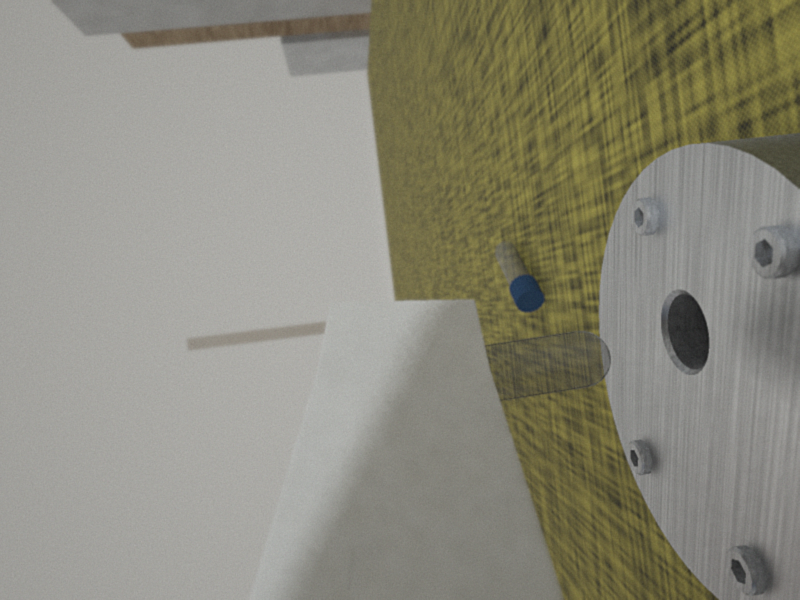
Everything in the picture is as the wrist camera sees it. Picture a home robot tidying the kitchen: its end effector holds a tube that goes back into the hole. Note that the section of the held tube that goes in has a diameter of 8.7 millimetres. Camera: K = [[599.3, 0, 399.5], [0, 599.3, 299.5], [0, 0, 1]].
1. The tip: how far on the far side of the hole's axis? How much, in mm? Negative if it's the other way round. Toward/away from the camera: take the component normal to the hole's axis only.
-1
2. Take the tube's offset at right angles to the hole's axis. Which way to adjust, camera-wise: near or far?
Far.
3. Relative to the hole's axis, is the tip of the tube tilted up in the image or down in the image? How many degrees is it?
Up, 1°
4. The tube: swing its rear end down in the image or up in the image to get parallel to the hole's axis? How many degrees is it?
Up, 1°
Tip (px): [608, 354]
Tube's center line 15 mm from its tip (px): [512, 369]
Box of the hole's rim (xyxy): [663, 294, 706, 370]
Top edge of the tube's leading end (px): [605, 342]
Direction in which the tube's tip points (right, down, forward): [0.99, -0.15, 0.06]
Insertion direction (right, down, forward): [0.99, -0.12, 0.08]
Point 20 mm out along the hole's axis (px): [560, 348]
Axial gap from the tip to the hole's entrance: 13 mm
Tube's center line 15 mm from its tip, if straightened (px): [512, 367]
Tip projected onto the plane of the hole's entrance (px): [689, 344]
